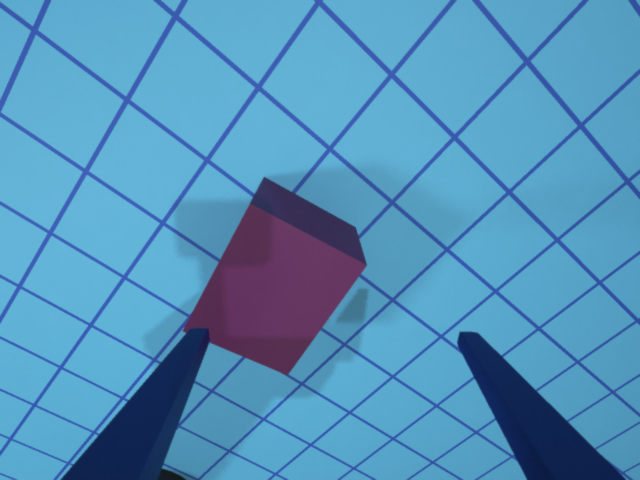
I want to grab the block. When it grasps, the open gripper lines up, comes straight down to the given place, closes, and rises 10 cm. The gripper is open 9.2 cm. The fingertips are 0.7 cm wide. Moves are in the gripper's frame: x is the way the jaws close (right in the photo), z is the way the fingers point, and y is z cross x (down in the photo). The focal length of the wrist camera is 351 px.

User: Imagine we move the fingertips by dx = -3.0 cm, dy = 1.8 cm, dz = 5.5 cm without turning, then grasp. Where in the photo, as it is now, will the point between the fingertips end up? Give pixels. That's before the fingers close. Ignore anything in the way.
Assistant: [271, 294]

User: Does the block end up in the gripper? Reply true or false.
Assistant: true
